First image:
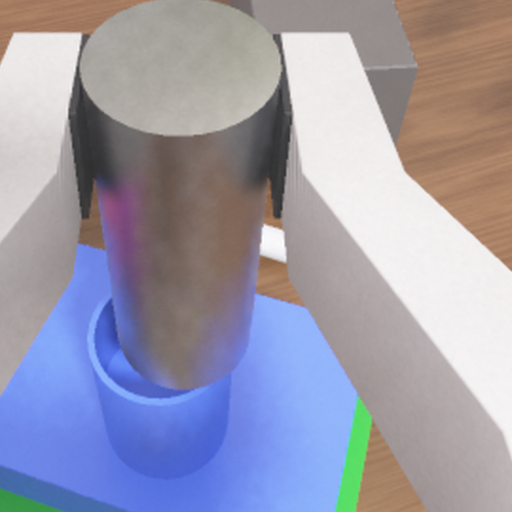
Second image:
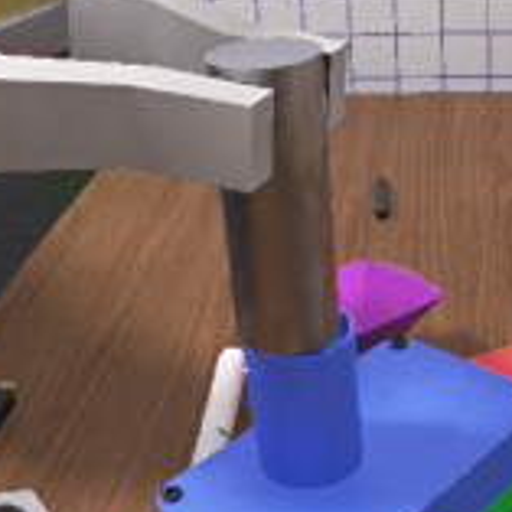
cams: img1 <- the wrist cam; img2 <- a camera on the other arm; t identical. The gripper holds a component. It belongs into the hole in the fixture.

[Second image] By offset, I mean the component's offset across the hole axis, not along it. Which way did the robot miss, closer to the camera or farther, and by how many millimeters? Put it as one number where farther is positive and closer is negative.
-3.9 mm
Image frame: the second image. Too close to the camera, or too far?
Too close.
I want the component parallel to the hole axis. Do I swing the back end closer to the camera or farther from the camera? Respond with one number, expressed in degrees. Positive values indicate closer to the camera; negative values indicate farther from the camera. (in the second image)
0
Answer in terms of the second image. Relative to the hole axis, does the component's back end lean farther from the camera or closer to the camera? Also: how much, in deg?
0°
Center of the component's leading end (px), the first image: [184, 325]
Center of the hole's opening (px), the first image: [160, 333]
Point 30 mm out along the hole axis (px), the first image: [154, 246]
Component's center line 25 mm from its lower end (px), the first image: [183, 251]
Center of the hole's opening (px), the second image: [297, 328]
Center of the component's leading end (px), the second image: [288, 327]
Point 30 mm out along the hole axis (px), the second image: [286, 217]
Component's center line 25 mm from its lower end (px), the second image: [279, 233]
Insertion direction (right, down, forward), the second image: [0.04, 0.88, 0.48]
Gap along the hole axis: 3.0 mm
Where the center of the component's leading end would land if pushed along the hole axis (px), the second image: [289, 338]
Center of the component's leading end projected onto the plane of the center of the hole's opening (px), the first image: [184, 333]
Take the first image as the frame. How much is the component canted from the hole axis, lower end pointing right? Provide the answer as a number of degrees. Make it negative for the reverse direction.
0
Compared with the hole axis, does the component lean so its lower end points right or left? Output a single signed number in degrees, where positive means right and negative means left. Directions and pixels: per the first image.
0
